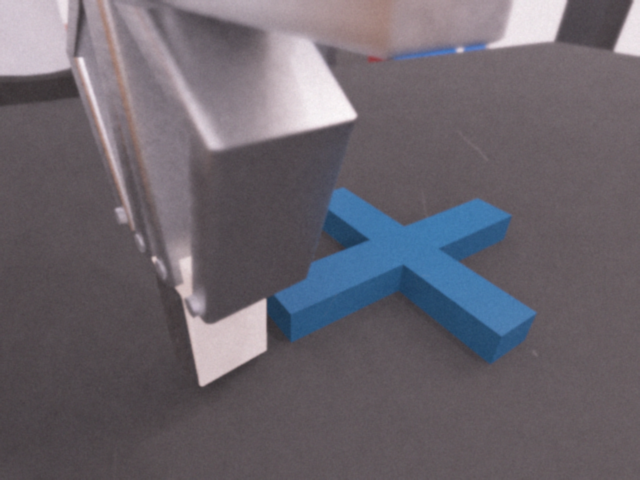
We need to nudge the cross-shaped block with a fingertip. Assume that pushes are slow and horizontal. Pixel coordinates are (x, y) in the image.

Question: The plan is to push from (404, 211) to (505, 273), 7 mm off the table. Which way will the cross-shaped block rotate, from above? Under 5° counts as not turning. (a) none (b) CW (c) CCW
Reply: b
